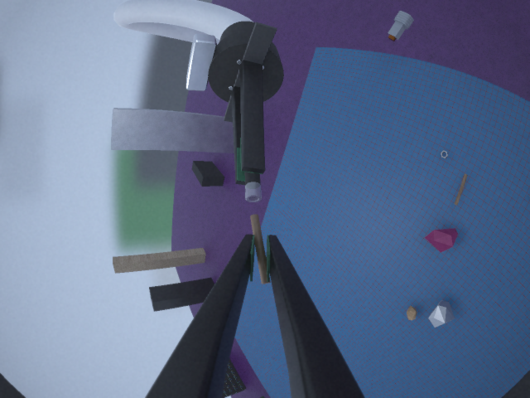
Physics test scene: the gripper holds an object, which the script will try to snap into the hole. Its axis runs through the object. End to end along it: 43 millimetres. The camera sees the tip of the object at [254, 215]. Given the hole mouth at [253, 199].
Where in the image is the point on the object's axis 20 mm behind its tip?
[259, 246]

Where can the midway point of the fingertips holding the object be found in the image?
[260, 246]

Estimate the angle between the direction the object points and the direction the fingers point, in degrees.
55

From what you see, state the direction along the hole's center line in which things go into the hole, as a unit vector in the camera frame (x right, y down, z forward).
[-0.06, -0.89, 0.46]

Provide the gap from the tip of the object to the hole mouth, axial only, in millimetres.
11.6

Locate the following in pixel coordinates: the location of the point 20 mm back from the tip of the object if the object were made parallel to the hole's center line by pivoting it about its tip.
[256, 246]

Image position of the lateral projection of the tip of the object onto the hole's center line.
[254, 215]

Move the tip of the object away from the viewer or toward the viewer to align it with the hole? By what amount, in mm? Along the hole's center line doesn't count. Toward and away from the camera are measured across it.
0.9 mm toward

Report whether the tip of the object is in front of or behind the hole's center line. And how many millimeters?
0.9 mm behind
